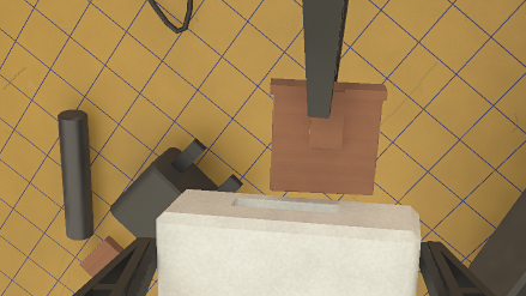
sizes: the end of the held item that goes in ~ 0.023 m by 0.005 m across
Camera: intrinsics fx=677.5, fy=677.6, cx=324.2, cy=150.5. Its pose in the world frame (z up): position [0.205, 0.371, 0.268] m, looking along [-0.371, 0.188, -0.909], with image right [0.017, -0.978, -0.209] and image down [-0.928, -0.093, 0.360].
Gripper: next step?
Swing the held item's tail end 6° away from the camera, pivoting on its leading end. Roll it 8° clockwise, as seen from its tail end. Move the held item 7.7 mm left and 4.1 mm towards the camera. Then guide it straight in.
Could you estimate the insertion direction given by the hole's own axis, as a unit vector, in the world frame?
[-0.99, 0.00, 0.12]
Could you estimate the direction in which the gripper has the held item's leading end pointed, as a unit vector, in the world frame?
[-1.00, 0.05, 0.02]
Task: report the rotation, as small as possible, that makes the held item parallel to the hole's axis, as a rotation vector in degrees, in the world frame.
[0, 6, 3]
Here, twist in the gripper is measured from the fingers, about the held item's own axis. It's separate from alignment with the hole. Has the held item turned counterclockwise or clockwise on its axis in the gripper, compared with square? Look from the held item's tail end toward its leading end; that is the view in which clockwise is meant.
Counterclockwise
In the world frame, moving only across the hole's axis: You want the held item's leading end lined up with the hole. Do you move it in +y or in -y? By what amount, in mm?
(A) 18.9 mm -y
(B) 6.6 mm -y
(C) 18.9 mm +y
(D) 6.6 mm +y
D
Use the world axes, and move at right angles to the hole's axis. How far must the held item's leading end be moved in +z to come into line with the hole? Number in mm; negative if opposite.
5.7
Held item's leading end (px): (321, 189)
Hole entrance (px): (285, 205)
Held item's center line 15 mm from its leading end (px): (325, 125)
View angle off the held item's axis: 66°
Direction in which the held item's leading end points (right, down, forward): [-0.07, 0.93, 0.36]
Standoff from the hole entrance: 2.7 mm
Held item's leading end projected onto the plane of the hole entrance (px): (320, 200)
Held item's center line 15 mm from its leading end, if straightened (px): (324, 123)
